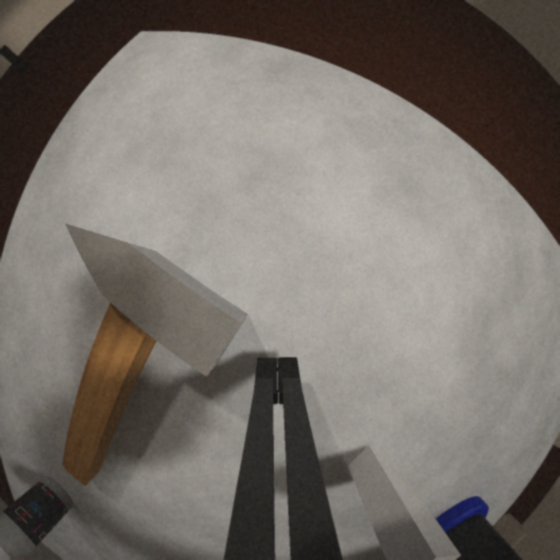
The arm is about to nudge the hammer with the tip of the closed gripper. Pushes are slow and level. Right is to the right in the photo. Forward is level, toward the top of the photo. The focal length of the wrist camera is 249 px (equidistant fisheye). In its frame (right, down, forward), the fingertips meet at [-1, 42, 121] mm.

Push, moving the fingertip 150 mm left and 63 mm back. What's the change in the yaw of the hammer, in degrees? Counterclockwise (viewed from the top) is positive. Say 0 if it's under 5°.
-16

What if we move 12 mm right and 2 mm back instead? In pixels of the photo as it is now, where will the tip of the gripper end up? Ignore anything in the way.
[300, 366]

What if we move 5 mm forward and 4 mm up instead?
[277, 355]

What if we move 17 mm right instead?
[310, 362]

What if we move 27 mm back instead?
[277, 409]
